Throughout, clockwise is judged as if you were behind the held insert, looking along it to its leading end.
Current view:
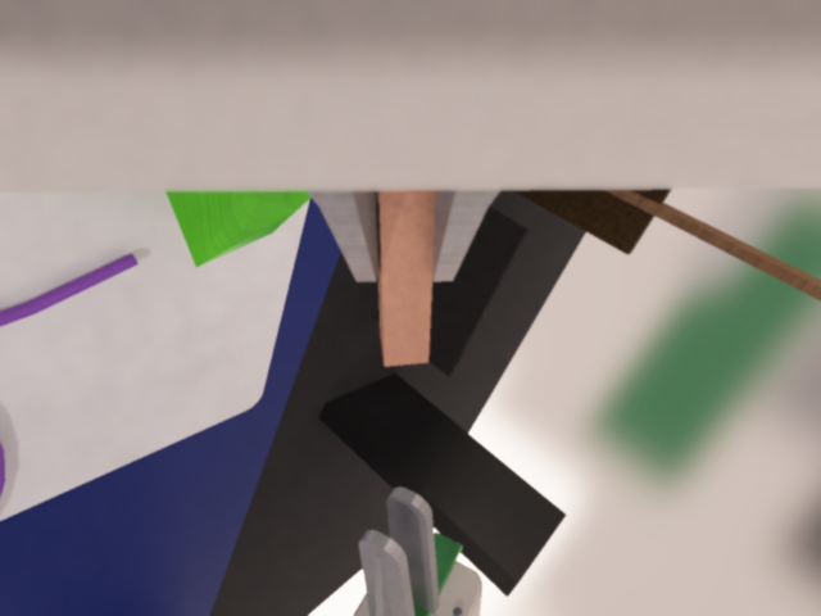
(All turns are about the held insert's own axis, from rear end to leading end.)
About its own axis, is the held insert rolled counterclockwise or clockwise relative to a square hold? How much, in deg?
Counterclockwise, 7°

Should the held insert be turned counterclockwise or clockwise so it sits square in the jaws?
Clockwise
